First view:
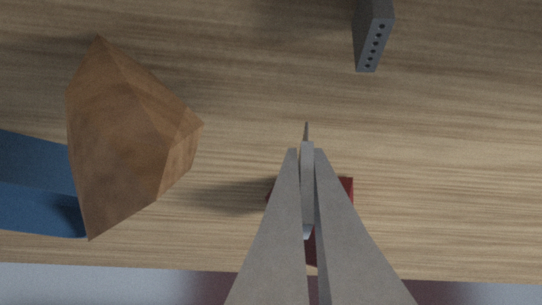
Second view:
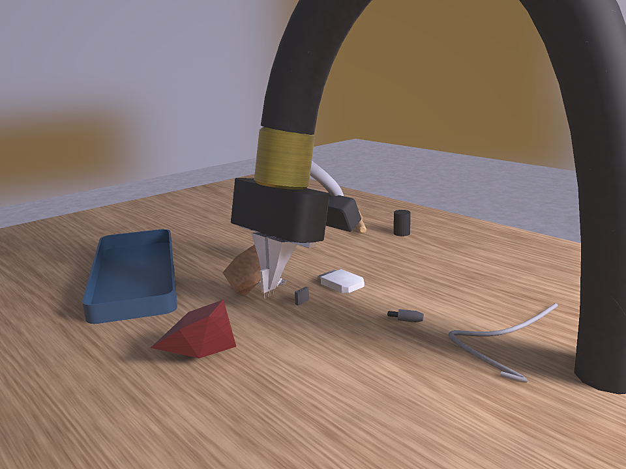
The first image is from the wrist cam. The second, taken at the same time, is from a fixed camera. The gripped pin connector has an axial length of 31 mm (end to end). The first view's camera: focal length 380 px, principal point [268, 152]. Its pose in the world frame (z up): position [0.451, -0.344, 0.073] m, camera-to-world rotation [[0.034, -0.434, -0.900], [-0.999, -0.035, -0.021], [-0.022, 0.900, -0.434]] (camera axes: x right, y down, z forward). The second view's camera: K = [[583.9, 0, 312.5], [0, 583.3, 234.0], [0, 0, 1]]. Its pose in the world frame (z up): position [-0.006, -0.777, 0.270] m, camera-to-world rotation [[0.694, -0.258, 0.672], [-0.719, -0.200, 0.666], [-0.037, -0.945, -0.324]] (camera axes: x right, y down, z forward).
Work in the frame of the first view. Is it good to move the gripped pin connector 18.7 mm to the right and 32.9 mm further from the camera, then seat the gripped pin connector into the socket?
No. That move goes the wrong way. Shift the gripped pin connector 18.7 mm to the right and 32.9 mm nearer to the camera. Then slide it straight in.
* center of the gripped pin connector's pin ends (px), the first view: [305, 132]
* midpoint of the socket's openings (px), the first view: [373, 47]
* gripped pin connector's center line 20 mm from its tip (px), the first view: [304, 195]
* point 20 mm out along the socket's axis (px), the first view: [383, 126]
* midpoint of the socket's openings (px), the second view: [301, 289]
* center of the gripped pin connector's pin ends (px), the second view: [269, 296]
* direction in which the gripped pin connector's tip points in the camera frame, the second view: [0.06, 0.95, 0.31]
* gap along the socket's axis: 2.0 mm
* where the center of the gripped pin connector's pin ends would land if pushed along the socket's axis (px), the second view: [269, 298]
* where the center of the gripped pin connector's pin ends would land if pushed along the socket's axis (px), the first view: [304, 127]
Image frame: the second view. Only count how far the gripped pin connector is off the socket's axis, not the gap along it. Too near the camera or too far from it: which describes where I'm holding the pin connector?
Too near the camera.
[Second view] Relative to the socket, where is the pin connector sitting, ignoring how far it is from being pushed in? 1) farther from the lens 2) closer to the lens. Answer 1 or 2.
2
